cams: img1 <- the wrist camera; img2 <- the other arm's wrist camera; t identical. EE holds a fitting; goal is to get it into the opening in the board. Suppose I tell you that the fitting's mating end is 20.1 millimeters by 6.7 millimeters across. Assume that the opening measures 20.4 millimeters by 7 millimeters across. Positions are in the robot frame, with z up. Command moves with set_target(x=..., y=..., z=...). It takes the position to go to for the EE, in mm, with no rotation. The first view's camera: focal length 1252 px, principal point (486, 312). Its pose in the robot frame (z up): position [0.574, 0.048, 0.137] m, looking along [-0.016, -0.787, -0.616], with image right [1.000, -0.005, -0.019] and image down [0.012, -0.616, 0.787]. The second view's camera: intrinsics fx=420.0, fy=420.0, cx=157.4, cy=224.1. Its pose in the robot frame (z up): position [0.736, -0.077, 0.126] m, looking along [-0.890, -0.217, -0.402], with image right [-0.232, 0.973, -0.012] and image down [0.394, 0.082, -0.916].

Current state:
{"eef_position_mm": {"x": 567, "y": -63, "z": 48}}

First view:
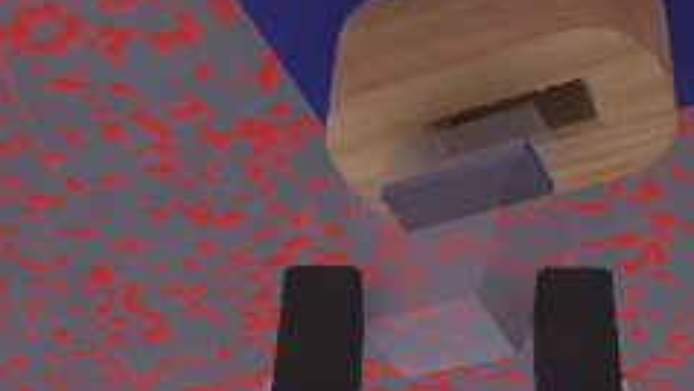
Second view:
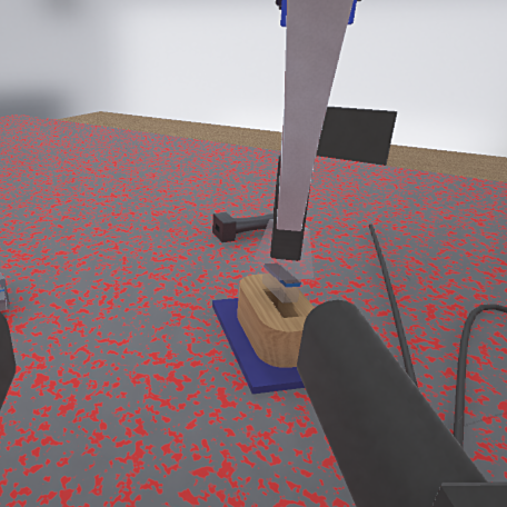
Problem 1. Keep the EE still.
set_target(x=567, y=-63, z=48)
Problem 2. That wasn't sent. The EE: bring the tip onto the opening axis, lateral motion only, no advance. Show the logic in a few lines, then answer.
Now at {"x": 567, "y": -63, "z": 48}
Move by {"x": 5, "y": 1, "z": 0}
x: 567 + 5 = 572
y: -63 + 1 = -62
z: 48 + 0 = 48
So: set_target(x=572, y=-62, z=48)
